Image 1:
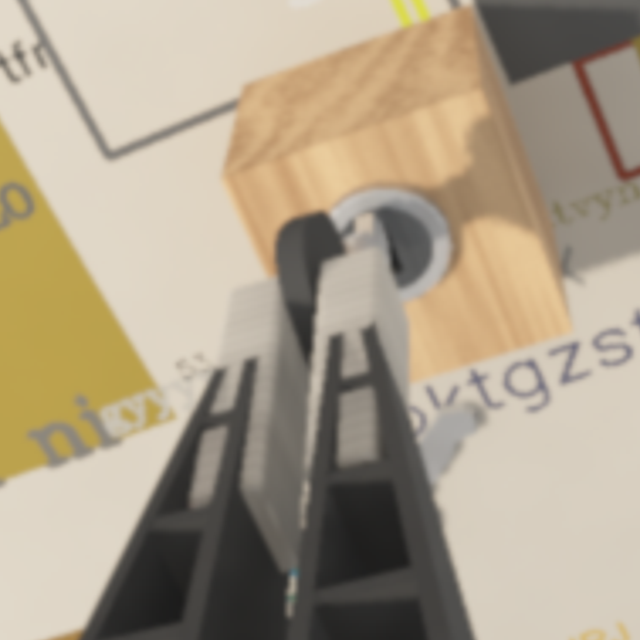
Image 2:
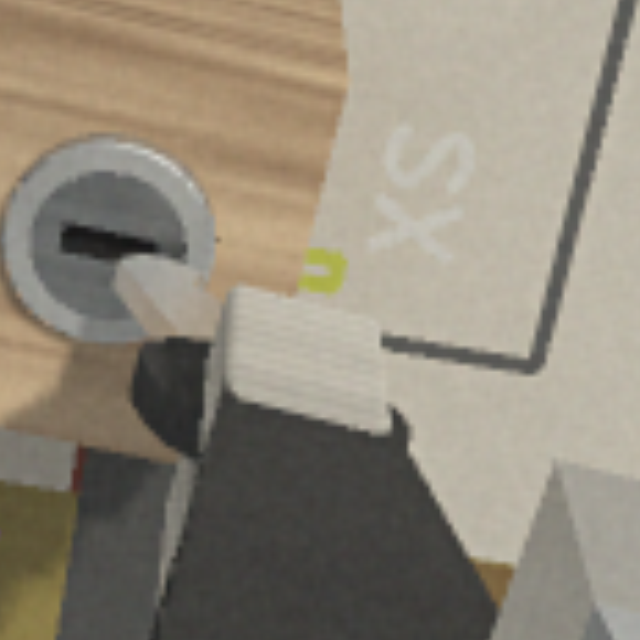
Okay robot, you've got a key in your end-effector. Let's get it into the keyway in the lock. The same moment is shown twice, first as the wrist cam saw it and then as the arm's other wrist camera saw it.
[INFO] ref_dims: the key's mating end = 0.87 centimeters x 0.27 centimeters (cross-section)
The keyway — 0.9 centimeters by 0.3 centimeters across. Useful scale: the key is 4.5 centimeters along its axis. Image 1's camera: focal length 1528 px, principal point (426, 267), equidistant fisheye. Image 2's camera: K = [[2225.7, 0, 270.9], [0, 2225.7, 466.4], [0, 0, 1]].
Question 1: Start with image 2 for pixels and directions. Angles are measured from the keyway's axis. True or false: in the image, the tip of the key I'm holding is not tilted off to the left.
False
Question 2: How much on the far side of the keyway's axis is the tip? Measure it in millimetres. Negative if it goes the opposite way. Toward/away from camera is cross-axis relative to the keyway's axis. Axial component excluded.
0.4
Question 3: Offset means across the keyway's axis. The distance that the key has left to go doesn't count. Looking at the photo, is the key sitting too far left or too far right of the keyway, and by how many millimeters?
Too far right, 4.4 mm
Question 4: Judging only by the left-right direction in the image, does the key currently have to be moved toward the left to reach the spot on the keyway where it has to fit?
Yes
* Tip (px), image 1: (376, 235)
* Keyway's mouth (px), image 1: (385, 249)
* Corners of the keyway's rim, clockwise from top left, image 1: (365, 228), (383, 222), (404, 270), (386, 276)
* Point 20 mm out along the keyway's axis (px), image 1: (384, 318)
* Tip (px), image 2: (152, 269)
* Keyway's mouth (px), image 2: (108, 246)
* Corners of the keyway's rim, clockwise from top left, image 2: (63, 221), (158, 242), (151, 271), (58, 250)
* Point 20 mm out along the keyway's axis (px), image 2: (92, 324)
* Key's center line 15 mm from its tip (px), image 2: (197, 325)
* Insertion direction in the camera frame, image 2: [0.00, -0.43, 0.90]
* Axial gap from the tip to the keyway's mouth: 3.0 mm
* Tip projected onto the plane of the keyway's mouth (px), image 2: (153, 258)
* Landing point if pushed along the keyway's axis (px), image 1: (376, 225)
